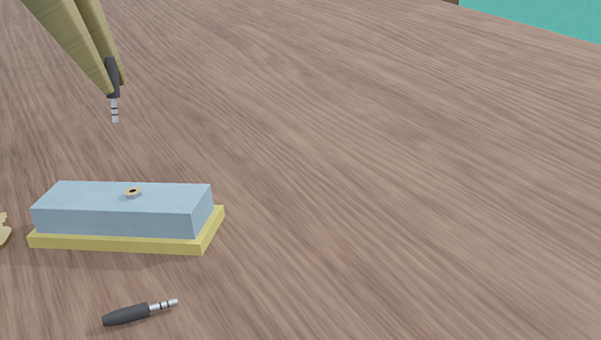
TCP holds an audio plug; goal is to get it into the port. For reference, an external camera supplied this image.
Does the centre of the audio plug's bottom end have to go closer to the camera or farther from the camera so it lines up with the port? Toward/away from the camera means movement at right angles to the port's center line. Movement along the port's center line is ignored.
closer
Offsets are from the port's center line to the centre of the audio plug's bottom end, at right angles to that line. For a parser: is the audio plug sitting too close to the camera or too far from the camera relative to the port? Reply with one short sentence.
It is too far from the camera.
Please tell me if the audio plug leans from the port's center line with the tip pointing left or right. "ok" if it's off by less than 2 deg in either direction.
left
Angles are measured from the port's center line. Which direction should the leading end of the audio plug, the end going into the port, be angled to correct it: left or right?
right
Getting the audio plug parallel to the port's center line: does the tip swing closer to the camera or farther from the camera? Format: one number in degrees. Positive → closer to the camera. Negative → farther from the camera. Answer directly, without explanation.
-9
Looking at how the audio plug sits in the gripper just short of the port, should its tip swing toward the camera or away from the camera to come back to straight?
Its tip should swing 9° away from the camera.
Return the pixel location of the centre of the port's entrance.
(132, 190)
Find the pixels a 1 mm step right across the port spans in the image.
1.8
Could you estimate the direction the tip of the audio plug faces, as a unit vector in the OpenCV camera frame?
[0.01, 0.96, 0.28]
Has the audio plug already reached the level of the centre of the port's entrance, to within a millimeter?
no
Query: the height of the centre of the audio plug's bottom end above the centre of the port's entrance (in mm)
41 mm
